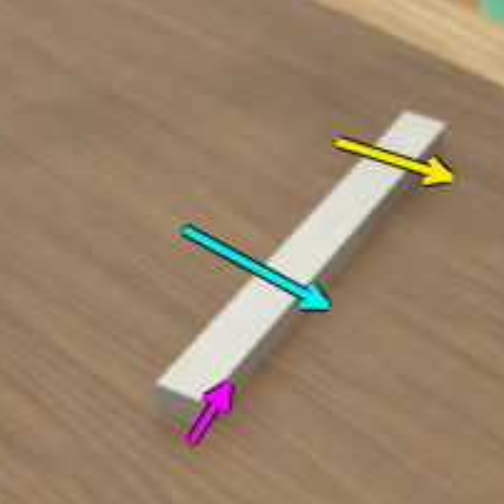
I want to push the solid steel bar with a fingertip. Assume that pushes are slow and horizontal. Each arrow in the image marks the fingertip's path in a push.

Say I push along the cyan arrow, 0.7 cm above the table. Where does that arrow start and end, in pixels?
From [186, 230] to [324, 305]

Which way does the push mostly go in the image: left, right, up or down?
right

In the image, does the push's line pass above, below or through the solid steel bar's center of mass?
Below it

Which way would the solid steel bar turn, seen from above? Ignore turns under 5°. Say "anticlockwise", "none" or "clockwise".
anticlockwise
